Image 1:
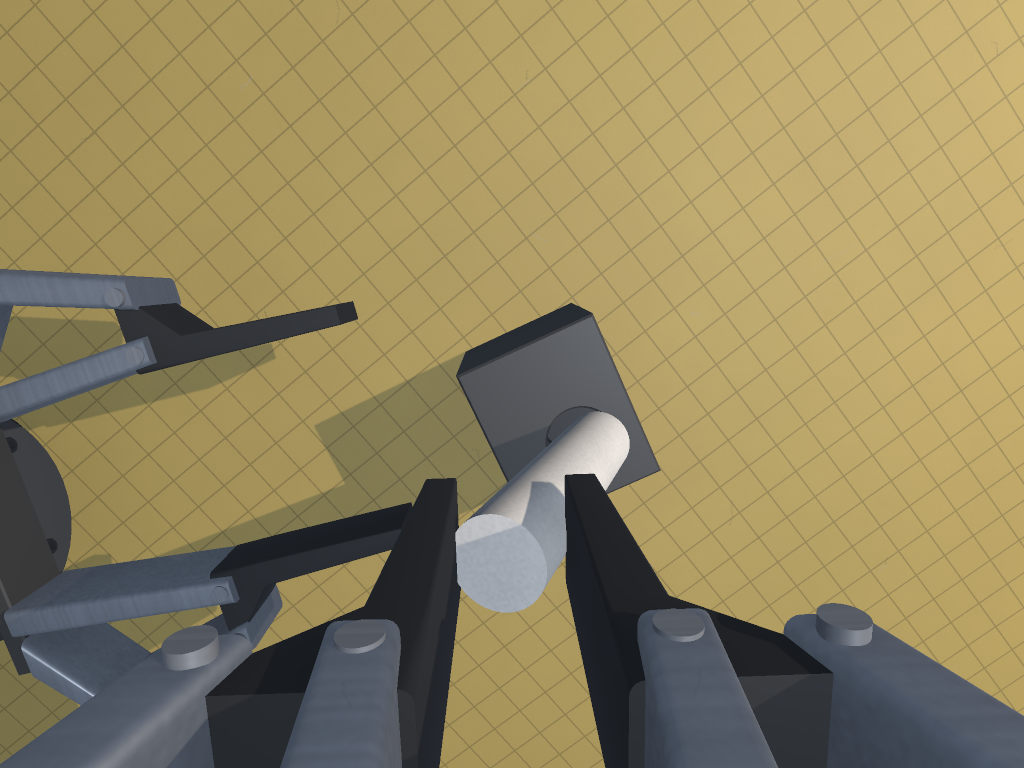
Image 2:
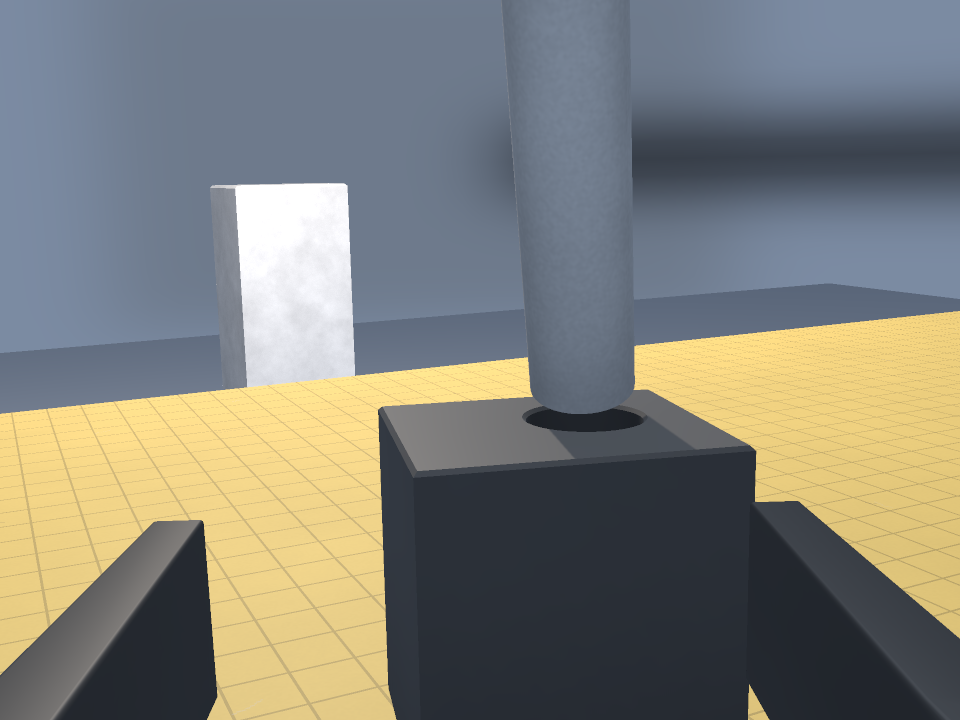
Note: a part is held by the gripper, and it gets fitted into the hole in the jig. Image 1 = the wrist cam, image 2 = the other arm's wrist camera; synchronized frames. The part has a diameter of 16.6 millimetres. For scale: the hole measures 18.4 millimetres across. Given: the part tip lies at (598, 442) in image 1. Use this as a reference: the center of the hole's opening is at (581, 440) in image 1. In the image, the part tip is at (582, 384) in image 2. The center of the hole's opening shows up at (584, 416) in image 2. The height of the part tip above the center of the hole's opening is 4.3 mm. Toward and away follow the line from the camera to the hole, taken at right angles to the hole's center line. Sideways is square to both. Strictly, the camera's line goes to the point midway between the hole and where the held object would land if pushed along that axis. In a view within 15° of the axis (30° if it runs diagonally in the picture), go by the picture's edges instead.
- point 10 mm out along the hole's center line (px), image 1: (586, 451)
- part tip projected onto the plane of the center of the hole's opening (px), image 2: (582, 410)
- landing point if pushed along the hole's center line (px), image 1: (596, 437)
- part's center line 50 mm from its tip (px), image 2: (568, 72)
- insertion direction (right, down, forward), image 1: [-0.02, -0.18, 0.98]

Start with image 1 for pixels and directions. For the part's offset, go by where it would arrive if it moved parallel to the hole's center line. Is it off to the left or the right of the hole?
right

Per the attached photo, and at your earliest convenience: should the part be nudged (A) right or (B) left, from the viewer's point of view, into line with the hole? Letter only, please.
B
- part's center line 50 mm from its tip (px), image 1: (541, 510)

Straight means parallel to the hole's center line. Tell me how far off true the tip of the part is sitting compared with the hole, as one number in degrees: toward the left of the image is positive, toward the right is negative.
-19°

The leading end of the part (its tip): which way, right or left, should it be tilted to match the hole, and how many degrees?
Left, 19°
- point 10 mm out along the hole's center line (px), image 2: (584, 353)
